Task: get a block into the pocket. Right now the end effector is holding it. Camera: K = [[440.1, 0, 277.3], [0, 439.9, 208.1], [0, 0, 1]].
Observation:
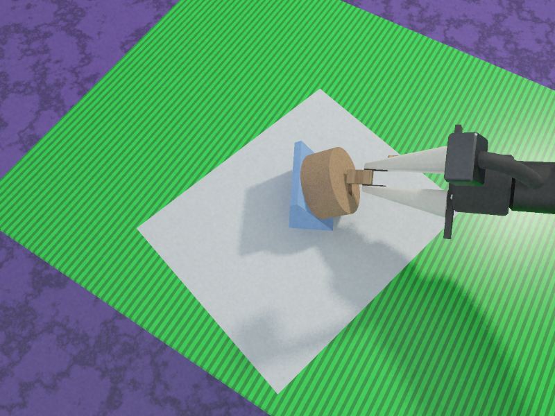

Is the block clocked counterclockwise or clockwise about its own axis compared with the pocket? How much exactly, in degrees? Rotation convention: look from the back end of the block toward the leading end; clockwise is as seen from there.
Unclear from this view: probably between 4.0° clockwise and 30.0° counterclockwise. A closer look or another angle would help.
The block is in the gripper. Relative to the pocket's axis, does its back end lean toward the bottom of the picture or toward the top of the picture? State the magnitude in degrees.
14.9° down
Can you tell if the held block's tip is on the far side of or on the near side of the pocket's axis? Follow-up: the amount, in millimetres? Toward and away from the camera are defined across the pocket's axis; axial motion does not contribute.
Unclear from this view: somewhere between 19 mm to the near side and 6 mm to the near side. A closer look or another angle would help.
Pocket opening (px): [350, 188]
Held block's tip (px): [347, 176]
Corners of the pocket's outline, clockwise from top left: [348, 180], [352, 183], [352, 196], [348, 192]
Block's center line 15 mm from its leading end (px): [360, 177]
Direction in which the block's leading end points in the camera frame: [-0.84, -0.08, 0.53]
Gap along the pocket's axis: 3 mm
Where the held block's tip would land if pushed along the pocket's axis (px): [345, 177]
